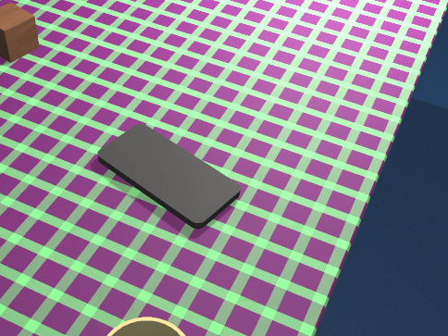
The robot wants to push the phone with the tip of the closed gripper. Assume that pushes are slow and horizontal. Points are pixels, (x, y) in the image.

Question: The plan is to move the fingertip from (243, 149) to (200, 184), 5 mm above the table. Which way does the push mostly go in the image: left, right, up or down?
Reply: left

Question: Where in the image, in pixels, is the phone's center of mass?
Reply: (167, 172)

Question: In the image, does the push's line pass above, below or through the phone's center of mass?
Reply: Below it

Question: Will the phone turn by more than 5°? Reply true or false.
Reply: true
